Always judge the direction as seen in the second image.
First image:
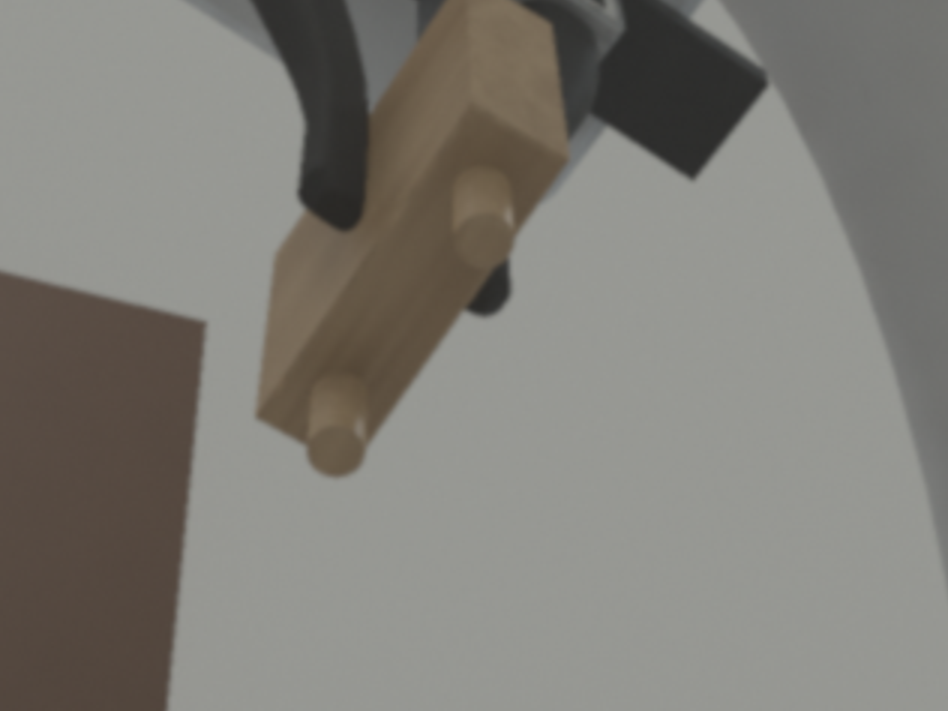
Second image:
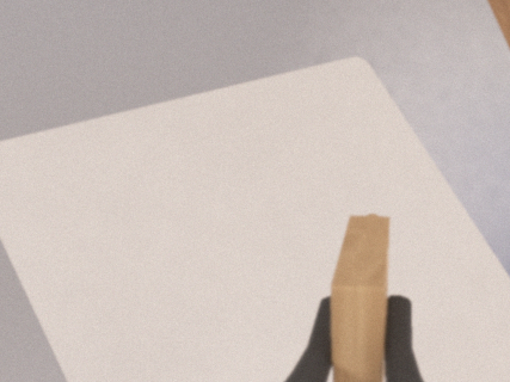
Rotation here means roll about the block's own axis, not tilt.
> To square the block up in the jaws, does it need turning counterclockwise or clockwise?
Counterclockwise
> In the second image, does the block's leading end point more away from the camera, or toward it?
Away
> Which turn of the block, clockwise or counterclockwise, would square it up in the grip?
Counterclockwise
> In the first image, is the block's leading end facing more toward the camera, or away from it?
Toward
